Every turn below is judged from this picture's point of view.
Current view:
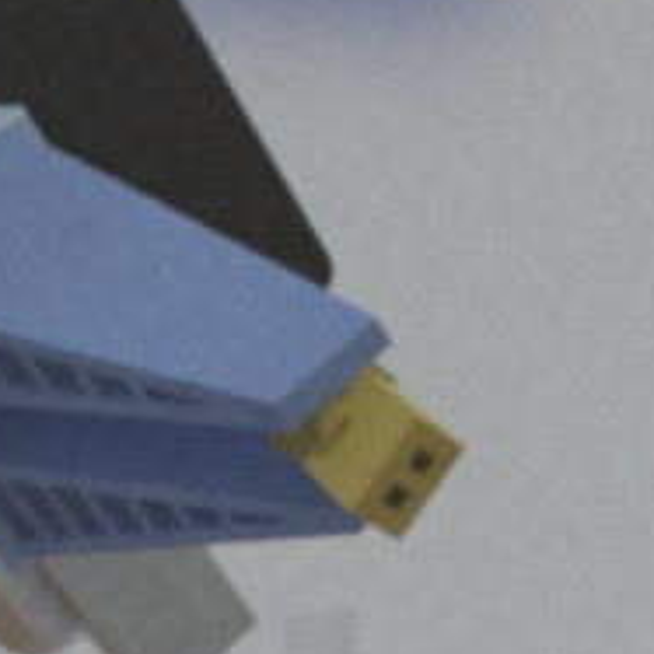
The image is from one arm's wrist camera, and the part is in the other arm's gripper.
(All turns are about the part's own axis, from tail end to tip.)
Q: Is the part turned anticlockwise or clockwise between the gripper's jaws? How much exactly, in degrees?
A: anticlockwise, 24 degrees
